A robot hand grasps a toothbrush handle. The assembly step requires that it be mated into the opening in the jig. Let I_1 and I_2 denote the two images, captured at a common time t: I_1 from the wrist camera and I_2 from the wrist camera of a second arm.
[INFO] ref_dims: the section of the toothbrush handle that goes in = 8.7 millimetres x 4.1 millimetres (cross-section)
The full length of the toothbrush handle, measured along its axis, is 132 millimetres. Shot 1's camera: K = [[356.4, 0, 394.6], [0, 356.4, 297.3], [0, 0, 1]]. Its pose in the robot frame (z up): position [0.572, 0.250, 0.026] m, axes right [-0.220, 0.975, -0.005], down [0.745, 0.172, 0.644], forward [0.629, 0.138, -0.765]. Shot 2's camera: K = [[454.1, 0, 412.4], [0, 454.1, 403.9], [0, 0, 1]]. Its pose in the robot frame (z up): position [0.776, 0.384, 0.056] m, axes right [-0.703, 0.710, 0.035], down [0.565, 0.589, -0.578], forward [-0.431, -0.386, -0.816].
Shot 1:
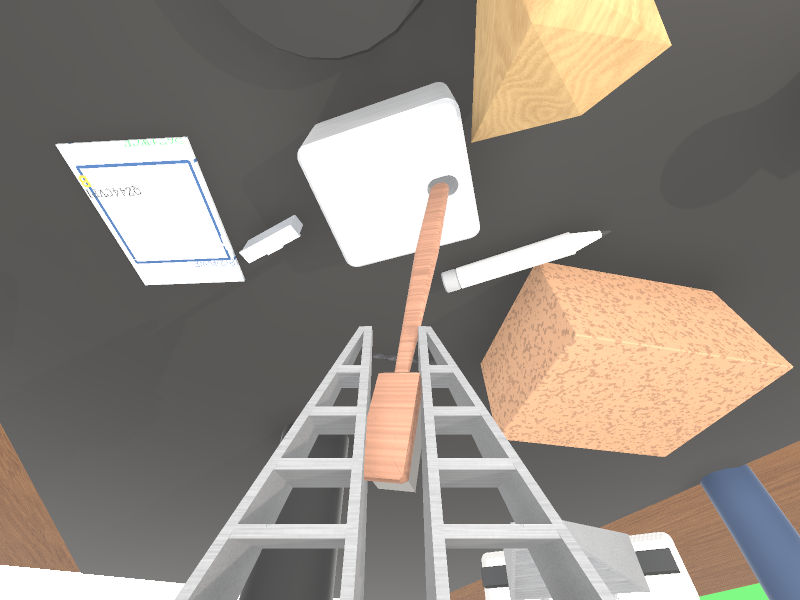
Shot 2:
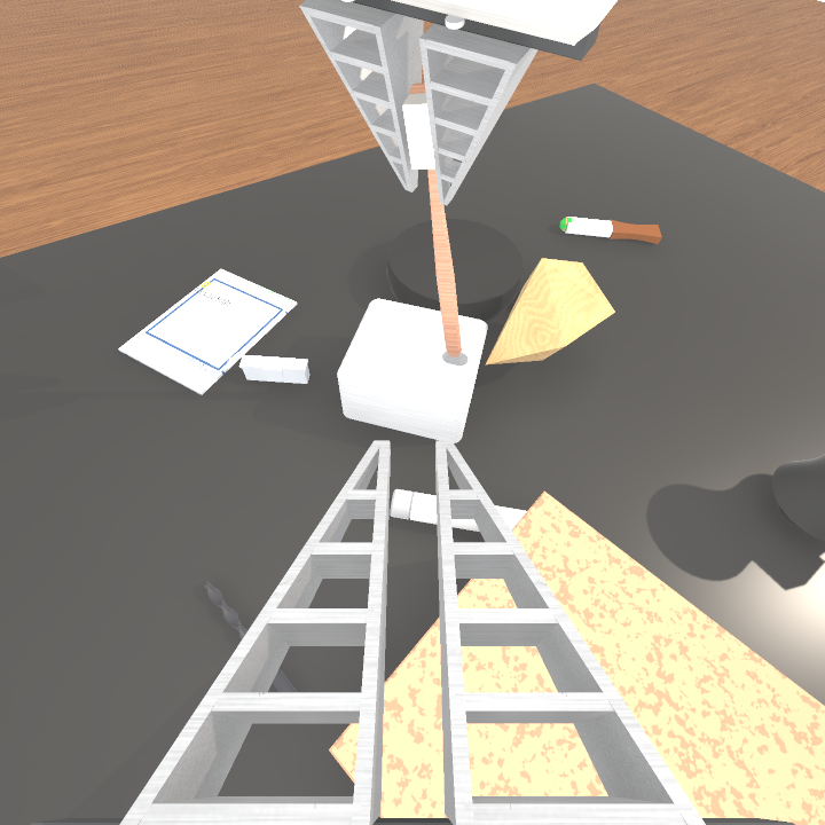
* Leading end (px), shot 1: [440, 185]
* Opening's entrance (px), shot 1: [442, 187]
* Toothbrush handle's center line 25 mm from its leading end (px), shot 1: [434, 212]
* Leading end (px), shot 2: [454, 355]
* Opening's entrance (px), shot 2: [455, 358]
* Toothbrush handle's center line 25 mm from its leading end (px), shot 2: [450, 322]
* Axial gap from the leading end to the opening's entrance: 0.7 mm
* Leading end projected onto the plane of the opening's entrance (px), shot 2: [454, 355]
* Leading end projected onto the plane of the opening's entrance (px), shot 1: [440, 184]
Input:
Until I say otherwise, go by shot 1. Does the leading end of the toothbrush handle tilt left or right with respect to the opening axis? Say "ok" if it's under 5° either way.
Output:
Right
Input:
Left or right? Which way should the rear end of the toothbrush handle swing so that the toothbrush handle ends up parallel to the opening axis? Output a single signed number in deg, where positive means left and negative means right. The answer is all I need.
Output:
-11
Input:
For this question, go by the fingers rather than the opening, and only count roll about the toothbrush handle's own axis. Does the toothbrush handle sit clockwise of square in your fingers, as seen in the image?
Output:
No
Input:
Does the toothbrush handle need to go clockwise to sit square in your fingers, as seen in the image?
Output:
Yes
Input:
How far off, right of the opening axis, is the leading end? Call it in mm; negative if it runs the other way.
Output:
-0.8
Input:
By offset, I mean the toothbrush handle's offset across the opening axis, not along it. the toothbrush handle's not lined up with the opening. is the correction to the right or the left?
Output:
to the right
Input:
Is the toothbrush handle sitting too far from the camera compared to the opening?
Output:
No
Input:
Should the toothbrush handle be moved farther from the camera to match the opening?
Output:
Yes
